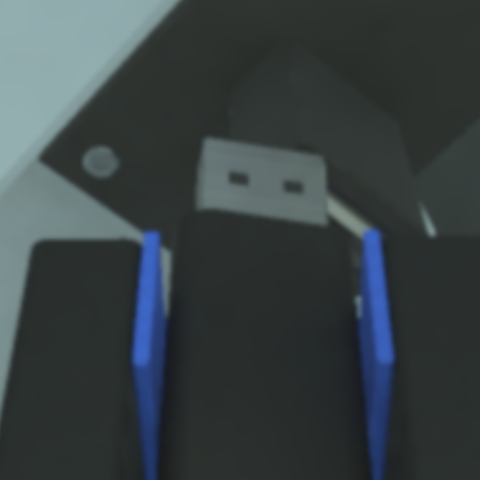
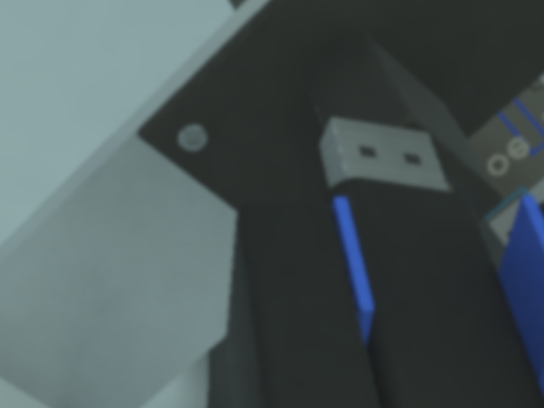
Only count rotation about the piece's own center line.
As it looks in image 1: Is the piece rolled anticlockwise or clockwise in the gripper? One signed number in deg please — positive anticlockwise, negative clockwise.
-12

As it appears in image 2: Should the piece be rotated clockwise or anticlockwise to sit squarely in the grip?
anticlockwise

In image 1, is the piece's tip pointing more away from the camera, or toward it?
away

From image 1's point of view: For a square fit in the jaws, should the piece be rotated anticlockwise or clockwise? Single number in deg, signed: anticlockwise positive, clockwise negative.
12
